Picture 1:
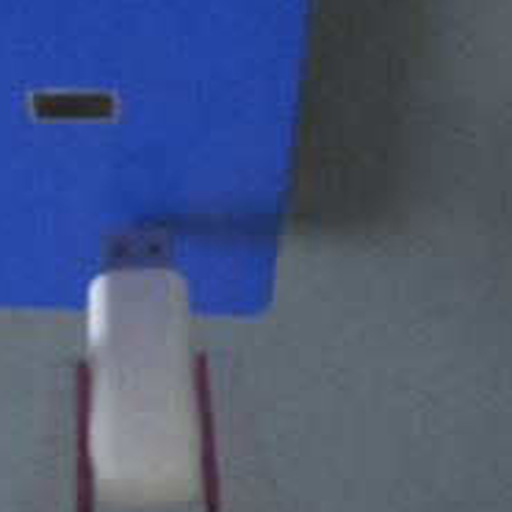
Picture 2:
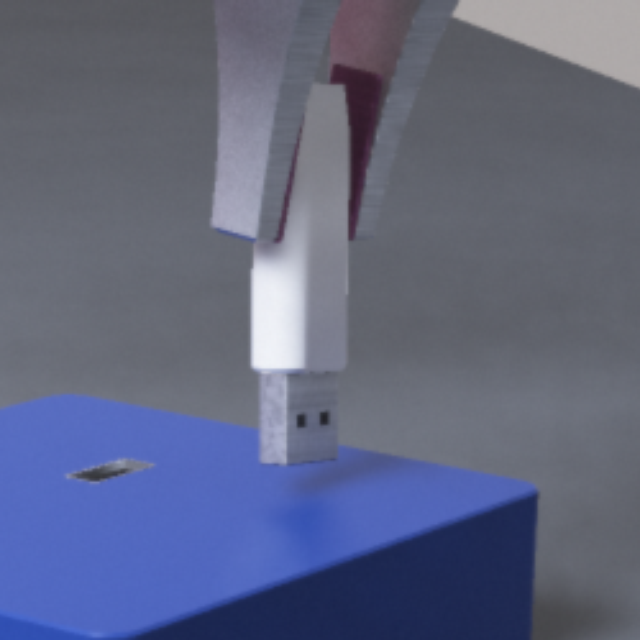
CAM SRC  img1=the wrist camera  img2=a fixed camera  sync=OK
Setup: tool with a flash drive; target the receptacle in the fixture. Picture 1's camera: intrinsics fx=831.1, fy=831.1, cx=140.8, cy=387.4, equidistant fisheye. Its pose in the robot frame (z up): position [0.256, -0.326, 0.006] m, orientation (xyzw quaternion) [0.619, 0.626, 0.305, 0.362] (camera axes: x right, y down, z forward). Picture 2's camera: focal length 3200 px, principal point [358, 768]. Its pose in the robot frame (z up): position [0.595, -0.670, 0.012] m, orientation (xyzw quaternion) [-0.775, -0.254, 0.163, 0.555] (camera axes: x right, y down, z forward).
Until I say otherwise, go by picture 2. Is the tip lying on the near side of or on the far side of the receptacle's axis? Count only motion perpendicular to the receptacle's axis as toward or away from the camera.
Near side
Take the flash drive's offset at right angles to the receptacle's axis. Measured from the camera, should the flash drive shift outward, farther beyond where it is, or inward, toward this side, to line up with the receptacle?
Outward
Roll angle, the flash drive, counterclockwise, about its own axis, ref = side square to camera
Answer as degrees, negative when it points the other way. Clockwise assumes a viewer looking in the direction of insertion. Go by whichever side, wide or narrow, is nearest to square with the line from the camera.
-35
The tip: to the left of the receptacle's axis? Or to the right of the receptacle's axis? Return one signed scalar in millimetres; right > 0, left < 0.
25
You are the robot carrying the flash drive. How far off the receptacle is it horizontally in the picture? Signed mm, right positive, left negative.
+25 mm
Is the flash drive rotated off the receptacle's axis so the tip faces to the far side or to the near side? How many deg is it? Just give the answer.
Near side, 8°
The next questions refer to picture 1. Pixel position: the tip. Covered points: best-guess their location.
[136, 238]
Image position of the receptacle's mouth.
[72, 105]
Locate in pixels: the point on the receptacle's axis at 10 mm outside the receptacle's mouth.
[63, 148]
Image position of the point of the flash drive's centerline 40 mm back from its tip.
[145, 434]
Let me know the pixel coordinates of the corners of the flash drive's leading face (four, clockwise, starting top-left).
[99, 229], [172, 225], [173, 246], [101, 250]
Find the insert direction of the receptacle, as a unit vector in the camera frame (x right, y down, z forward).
[0.08, -0.83, 0.55]
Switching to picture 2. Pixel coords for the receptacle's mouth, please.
[110, 470]
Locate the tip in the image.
[298, 462]
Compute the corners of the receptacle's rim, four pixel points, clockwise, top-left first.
[66, 476], [125, 459], [153, 465], [94, 482]
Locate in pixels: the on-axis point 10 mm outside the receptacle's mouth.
[110, 397]
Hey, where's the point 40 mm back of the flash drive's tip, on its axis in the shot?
[301, 152]
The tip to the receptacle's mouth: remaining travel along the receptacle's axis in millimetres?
4 mm
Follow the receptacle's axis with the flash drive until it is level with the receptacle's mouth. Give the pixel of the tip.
[297, 488]
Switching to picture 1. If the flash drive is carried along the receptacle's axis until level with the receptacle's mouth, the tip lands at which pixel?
[138, 222]
